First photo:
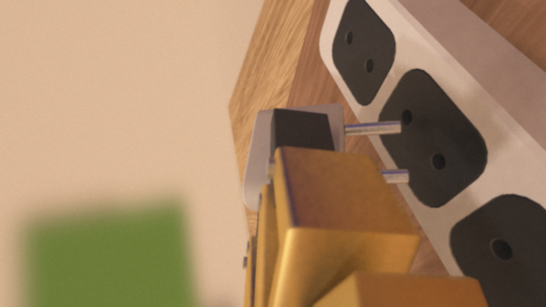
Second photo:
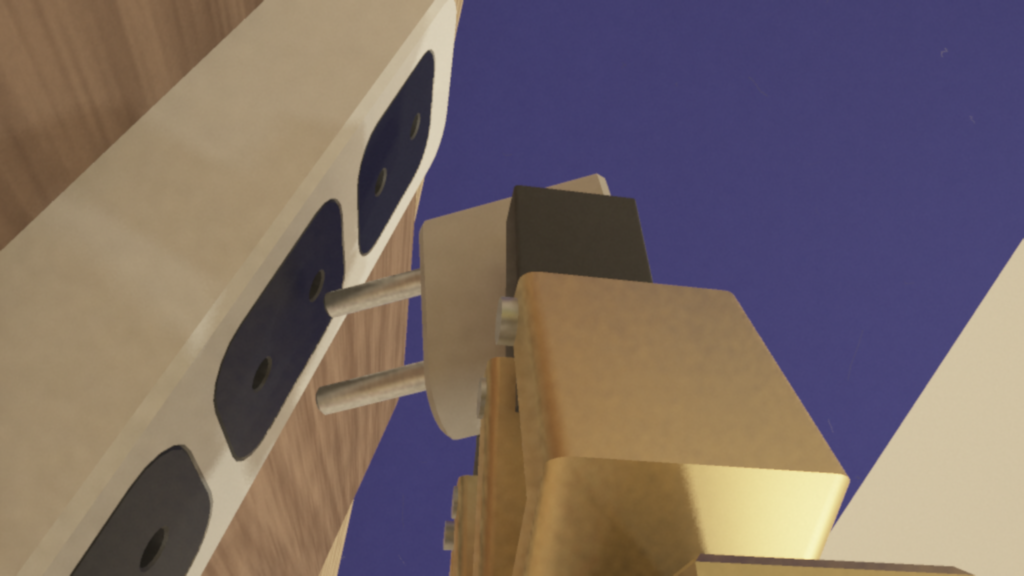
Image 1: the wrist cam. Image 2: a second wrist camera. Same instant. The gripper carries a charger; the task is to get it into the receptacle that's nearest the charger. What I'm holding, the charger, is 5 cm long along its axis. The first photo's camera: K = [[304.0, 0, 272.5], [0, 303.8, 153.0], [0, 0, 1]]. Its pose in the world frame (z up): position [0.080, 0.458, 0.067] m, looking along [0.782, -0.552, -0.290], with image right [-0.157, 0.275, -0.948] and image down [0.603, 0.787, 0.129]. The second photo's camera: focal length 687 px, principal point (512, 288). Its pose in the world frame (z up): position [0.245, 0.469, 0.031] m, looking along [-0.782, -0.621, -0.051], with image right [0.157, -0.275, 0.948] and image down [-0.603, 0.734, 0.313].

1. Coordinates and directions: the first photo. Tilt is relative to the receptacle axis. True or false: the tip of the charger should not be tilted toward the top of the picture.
False
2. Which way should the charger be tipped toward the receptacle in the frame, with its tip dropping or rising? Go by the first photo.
rising
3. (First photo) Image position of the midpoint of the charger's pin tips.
(404, 150)
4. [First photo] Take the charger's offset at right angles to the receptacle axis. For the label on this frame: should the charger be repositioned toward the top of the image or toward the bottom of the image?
Top
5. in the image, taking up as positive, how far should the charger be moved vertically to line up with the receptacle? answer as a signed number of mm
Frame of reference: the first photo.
+2.9 mm
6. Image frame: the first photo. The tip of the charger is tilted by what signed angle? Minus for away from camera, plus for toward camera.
+32°
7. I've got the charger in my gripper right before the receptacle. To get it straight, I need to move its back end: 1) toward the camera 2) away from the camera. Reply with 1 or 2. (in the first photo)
1
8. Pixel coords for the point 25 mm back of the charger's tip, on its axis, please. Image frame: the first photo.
(325, 153)
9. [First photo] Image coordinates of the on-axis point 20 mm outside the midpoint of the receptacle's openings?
(368, 145)
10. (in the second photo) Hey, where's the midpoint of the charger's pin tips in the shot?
(324, 350)
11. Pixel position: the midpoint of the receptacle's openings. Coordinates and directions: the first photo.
(421, 138)
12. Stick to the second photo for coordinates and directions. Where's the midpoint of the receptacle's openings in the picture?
(290, 327)
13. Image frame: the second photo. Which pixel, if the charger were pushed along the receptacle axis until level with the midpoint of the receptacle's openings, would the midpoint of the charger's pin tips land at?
(282, 336)
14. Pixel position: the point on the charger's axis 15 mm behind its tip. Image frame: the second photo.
(412, 328)
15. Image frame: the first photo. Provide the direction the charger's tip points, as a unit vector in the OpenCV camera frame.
[0.96, -0.05, -0.27]
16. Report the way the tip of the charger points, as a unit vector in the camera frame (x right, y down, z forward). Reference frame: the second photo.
[-0.96, 0.25, 0.12]
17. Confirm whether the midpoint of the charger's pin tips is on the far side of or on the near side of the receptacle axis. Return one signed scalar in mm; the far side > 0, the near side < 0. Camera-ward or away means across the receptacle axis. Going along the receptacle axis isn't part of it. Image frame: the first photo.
-0.4
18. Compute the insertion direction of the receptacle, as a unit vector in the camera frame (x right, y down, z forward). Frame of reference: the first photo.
[0.95, -0.13, 0.29]
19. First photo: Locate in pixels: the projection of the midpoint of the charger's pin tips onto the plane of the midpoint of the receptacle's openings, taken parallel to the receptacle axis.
(423, 147)
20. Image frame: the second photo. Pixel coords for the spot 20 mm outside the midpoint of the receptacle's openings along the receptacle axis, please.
(404, 366)
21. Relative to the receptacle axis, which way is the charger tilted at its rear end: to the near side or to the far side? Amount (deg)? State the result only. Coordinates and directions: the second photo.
11 degrees to the near side
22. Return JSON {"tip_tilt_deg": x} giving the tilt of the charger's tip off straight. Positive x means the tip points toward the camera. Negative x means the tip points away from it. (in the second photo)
{"tip_tilt_deg": -11}
